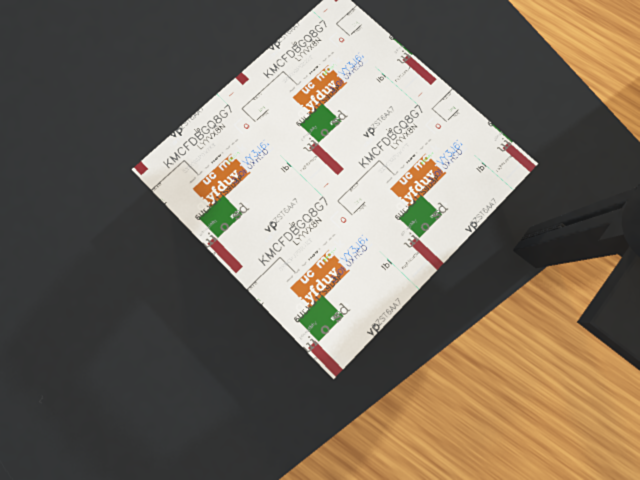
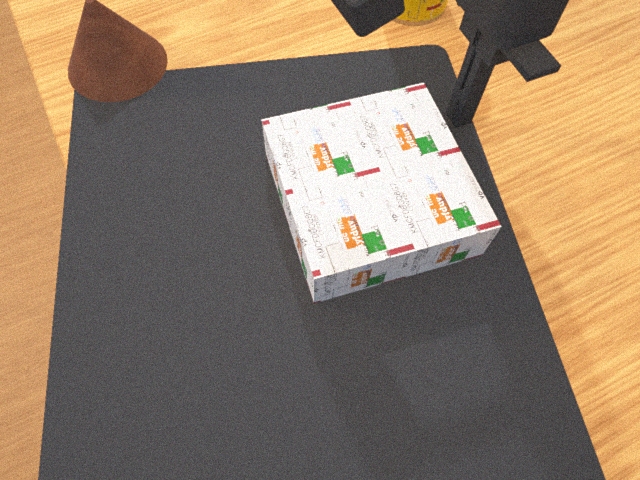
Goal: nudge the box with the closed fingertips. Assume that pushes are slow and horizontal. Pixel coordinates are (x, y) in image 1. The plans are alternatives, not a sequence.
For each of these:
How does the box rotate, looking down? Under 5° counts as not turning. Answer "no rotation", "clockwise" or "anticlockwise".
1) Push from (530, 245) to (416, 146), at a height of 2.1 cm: anticlockwise
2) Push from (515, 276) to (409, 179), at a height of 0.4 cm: anticlockwise
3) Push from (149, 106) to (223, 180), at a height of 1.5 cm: anticlockwise
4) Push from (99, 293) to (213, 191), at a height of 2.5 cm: clockwise
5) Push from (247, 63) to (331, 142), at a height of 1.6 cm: clockwise
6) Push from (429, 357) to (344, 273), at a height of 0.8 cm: clockwise
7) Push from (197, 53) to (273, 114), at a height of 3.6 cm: no rotation
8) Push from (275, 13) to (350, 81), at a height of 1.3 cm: clockwise
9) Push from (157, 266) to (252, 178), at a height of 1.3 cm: clockwise
